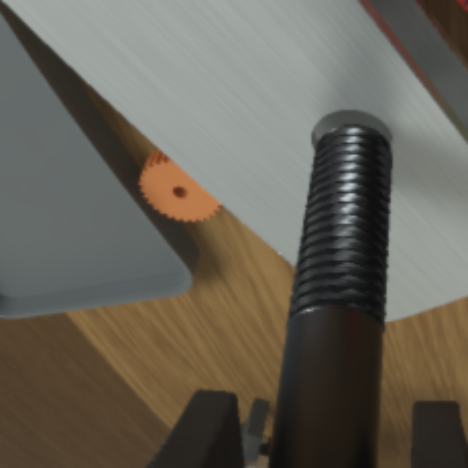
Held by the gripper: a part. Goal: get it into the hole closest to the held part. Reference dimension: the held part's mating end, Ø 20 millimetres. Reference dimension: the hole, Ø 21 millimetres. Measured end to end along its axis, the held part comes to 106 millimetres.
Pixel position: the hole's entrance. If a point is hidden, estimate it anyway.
[352, 142]
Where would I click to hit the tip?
[354, 152]
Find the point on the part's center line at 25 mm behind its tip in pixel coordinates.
[346, 226]
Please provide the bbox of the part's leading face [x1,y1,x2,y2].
[318, 124, 390, 178]
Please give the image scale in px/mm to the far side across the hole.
3.0
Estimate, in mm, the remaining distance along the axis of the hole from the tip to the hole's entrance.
3.2 mm
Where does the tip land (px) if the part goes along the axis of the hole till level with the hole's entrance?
[355, 143]
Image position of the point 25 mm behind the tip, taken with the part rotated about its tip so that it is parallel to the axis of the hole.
[345, 226]
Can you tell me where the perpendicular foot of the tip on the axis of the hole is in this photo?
[350, 150]
